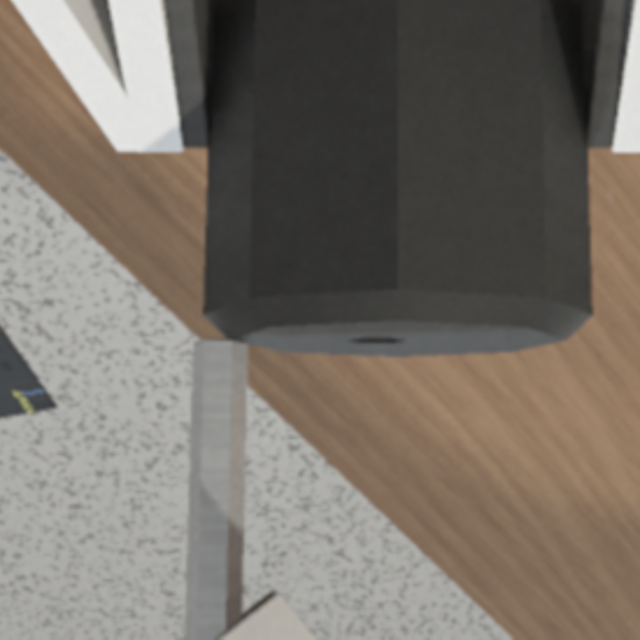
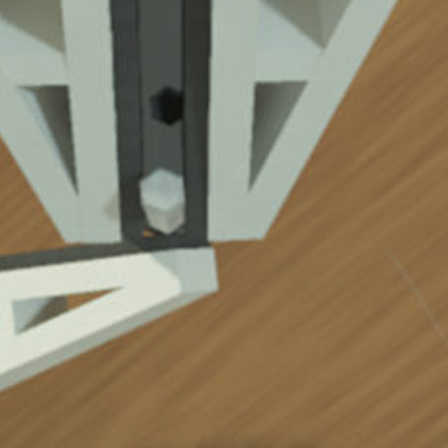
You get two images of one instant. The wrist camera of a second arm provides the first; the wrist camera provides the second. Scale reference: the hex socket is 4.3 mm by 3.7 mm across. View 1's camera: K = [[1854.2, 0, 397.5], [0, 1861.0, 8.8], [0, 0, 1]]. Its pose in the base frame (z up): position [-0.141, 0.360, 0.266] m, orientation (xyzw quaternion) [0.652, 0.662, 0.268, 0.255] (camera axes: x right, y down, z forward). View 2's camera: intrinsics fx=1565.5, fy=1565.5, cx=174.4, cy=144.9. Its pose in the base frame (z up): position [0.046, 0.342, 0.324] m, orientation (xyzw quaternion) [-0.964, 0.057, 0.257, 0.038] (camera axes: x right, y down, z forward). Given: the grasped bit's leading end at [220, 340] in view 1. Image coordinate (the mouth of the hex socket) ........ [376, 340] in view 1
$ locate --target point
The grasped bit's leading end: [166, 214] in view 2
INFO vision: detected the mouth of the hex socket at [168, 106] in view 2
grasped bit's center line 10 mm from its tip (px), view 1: [216, 486]
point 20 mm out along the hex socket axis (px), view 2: [169, 77]
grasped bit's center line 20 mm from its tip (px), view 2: [164, 200]
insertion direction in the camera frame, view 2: [-0.01, 0.10, 0.99]
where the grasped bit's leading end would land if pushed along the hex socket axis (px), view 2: [166, 214]
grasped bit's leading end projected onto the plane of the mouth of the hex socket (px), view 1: [220, 338]
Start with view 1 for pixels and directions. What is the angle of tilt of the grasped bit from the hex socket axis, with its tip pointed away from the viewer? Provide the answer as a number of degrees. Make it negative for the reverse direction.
1
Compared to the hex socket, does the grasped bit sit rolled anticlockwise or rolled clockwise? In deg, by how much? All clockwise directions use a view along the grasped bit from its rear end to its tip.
0°
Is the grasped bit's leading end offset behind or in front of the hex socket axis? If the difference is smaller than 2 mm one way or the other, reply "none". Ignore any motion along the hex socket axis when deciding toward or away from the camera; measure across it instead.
none
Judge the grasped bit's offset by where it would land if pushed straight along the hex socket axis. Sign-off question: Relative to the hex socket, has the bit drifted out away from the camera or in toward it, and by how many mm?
In toward the camera, 0.9 mm
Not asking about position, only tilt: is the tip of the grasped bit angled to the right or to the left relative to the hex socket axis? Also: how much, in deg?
0°
